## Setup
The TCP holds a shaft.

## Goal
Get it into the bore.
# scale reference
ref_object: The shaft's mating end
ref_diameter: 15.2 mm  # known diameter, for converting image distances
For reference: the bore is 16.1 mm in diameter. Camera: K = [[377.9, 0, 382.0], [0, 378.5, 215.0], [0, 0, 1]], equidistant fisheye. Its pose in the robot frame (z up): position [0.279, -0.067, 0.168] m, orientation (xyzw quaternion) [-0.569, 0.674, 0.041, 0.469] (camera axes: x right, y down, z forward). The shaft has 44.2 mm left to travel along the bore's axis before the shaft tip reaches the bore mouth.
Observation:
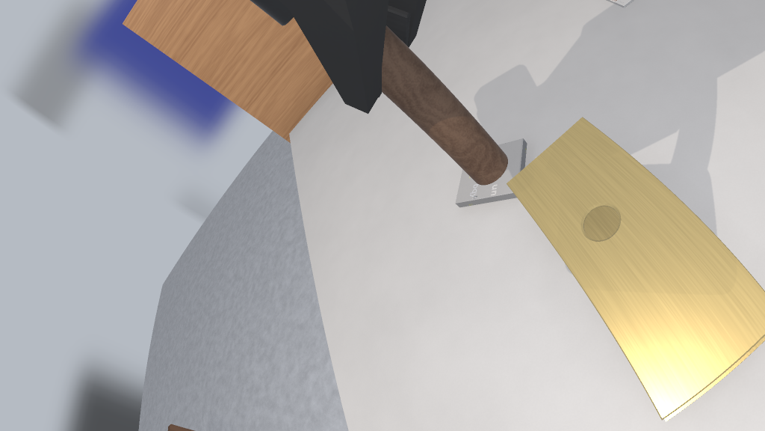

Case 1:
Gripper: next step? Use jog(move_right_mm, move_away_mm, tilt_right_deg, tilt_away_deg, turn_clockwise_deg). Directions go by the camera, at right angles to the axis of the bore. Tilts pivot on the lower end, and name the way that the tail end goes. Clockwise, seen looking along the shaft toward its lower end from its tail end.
jog(22.8, -18.8, 0, -2, 0)
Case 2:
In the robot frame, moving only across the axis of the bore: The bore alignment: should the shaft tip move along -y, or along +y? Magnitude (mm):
-y, 27.6 mm
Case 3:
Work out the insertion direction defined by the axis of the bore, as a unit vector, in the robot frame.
[0.00, 0.00, -1.00]
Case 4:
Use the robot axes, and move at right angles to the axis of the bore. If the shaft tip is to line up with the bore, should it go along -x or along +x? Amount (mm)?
-x, 10.5 mm
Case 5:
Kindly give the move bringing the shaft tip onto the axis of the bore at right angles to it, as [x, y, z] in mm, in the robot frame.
[-10.5, -27.6, 0.0]
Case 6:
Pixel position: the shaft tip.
(490, 167)
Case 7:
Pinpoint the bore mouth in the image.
(600, 221)
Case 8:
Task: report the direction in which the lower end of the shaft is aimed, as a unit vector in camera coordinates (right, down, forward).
[0.69, 0.49, 0.53]
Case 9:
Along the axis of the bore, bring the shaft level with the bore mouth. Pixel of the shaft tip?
(538, 223)
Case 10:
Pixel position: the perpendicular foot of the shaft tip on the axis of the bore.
(564, 157)
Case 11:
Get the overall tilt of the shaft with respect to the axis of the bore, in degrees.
2°
